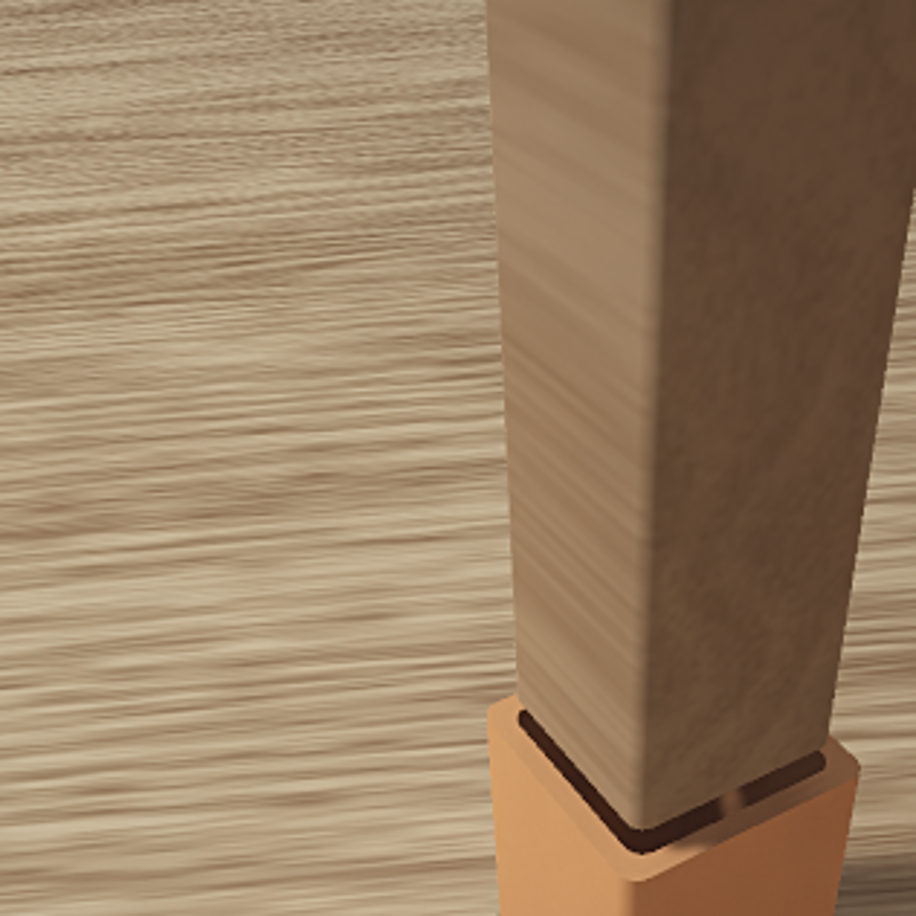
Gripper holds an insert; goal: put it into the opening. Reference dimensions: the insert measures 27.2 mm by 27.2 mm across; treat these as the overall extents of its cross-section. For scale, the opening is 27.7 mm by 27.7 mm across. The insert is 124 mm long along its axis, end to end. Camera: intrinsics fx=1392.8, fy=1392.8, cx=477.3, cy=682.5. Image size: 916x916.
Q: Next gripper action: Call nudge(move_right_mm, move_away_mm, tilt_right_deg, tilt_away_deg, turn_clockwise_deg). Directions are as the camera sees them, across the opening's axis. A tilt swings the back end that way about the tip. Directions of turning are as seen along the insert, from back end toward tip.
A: nudge(0.0, 0.0, 0, 0, 0)
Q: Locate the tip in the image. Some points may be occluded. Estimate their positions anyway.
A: (668, 723)
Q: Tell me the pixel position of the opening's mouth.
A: (667, 739)
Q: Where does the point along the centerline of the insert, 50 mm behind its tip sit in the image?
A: (688, 341)
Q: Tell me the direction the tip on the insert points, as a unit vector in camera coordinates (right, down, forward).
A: [0.05, 0.74, 0.67]
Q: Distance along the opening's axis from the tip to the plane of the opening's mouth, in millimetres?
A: 3 mm
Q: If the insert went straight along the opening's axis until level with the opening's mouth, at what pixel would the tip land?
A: (667, 738)
